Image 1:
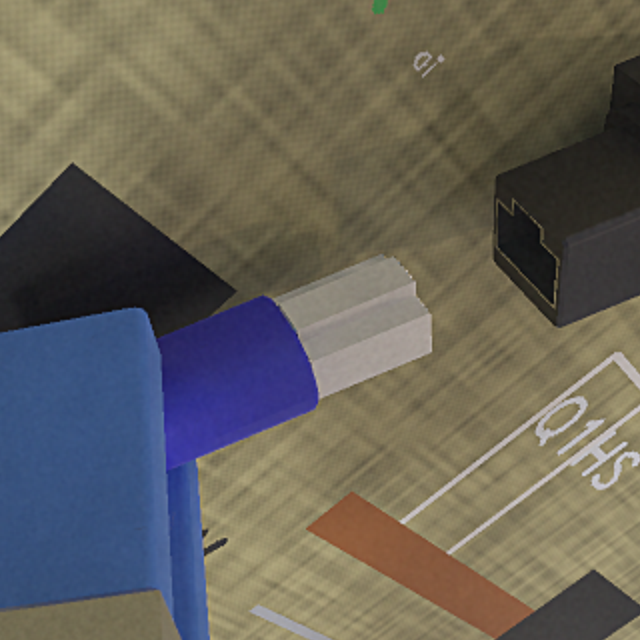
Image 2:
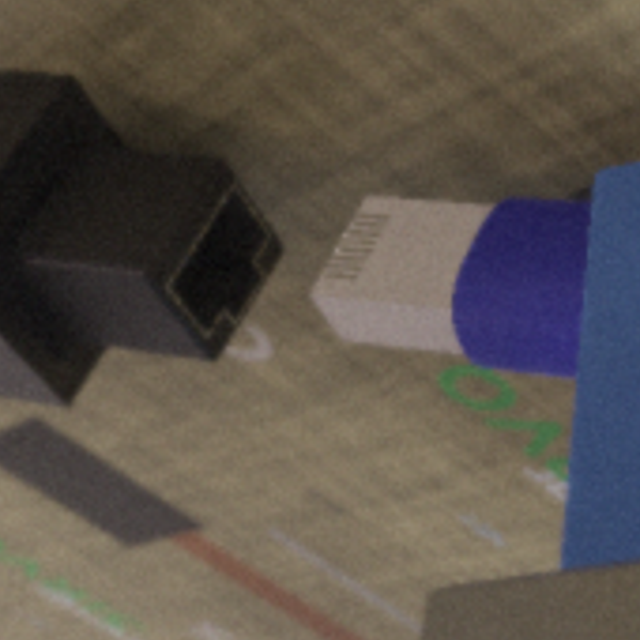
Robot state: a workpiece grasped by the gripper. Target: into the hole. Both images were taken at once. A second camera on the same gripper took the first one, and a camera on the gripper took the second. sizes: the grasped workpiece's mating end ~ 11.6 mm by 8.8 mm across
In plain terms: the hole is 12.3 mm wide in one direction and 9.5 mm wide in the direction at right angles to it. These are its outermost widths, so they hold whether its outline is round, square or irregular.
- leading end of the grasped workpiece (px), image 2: (352, 267)
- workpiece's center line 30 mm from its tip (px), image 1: (174, 398)
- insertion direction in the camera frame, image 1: [0.93, -0.38, 0.04]
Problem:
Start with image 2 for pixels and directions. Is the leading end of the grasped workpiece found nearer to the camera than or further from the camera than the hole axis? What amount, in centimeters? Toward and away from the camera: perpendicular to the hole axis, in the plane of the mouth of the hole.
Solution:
0.0 cm
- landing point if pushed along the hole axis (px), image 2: (219, 252)
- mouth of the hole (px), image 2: (220, 260)
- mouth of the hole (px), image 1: (525, 252)
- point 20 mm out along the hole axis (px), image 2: (399, 280)
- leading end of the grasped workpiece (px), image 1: (408, 301)
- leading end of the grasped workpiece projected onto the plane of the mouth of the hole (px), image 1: (523, 254)
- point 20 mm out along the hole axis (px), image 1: (371, 315)
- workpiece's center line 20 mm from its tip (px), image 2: (544, 285)
